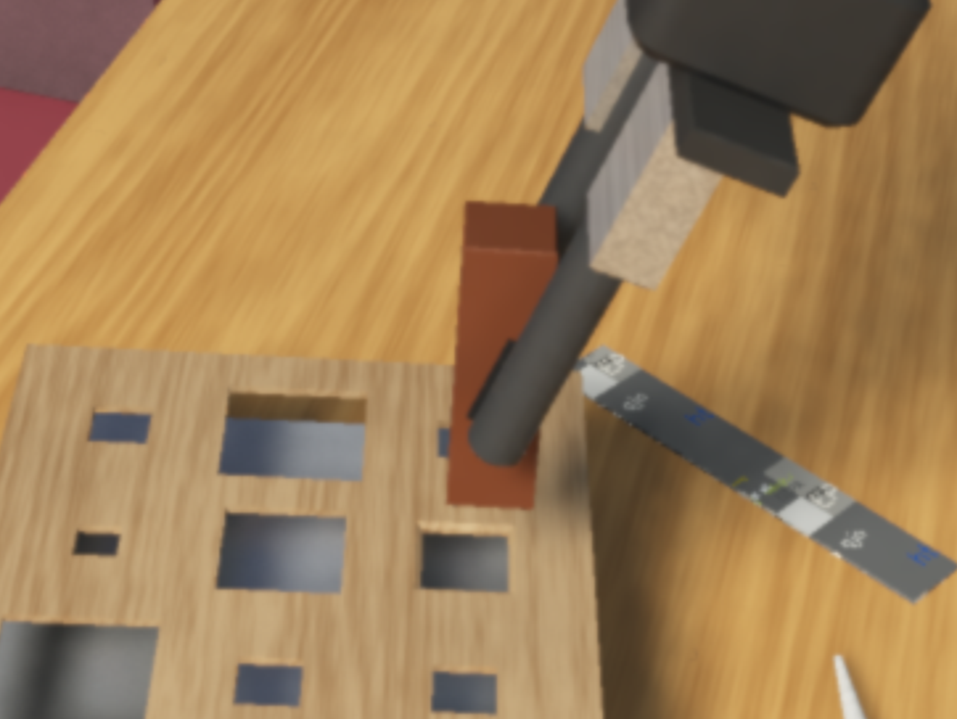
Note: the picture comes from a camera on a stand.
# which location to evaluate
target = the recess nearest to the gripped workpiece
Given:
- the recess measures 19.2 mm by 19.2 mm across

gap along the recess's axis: 32 mm
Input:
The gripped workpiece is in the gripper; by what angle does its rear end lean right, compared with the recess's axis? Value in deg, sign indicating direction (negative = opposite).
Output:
0
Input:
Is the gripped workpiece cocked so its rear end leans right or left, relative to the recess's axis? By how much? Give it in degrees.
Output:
0°
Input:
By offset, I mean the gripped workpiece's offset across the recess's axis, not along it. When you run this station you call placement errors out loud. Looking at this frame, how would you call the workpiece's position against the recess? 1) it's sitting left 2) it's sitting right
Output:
2
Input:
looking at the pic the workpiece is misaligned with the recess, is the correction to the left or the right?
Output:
to the left
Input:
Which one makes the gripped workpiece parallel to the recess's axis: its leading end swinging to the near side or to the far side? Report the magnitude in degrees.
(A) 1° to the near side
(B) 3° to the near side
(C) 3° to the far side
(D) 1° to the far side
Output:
C
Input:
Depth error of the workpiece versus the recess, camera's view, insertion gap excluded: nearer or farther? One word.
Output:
nearer
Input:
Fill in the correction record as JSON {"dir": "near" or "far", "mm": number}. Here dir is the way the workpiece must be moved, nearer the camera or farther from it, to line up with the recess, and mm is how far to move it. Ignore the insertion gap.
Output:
{"dir": "far", "mm": 12}
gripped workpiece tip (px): (489, 482)
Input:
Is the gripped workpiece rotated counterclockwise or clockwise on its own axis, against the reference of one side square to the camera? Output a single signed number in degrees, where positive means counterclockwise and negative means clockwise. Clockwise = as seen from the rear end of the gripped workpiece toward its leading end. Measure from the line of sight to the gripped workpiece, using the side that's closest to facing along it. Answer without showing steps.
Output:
2
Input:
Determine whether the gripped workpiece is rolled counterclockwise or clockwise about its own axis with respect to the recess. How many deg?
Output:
1° clockwise
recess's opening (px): (465, 556)
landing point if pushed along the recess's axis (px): (480, 594)
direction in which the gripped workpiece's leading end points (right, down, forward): [-0.07, 0.80, 0.60]
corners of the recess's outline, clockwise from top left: (422, 525), (508, 529), (509, 589), (420, 585)
